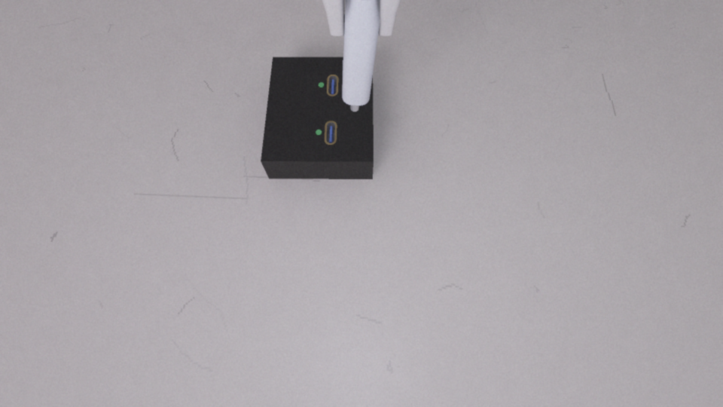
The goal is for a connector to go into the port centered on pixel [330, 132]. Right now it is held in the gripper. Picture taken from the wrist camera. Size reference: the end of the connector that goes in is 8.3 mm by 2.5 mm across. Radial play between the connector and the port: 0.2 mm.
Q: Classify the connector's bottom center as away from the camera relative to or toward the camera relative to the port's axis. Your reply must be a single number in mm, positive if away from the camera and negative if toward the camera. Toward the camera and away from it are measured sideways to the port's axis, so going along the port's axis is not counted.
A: 0.2
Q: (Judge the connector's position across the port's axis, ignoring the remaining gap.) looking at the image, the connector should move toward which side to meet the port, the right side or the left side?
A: the left side
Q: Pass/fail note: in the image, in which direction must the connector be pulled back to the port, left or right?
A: Left
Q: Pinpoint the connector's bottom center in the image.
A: [354, 101]
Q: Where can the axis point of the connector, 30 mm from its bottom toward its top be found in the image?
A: [360, 26]
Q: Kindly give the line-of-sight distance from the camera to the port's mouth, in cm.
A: 14.6 cm
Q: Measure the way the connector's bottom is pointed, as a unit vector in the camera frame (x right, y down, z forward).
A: [-0.07, 0.39, 0.92]
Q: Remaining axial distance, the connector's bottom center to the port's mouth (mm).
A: 16.7 mm
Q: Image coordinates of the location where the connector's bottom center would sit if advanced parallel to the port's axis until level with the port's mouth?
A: [355, 130]
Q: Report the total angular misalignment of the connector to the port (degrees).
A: 3.9 degrees
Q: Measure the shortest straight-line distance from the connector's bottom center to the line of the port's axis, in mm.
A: 8.9 mm
